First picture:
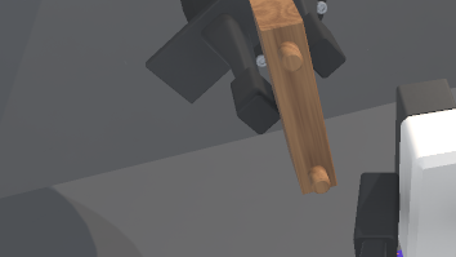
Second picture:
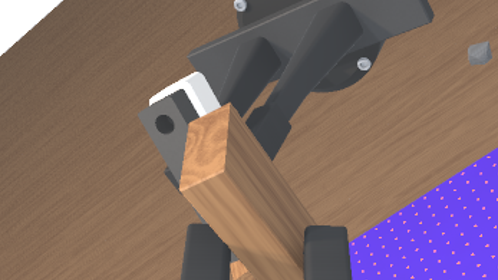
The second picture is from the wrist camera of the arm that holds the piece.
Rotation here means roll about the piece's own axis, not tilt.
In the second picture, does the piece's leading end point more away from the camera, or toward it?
away

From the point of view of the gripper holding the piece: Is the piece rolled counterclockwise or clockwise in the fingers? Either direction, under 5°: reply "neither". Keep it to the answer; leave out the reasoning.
counterclockwise

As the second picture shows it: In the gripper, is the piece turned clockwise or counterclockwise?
counterclockwise
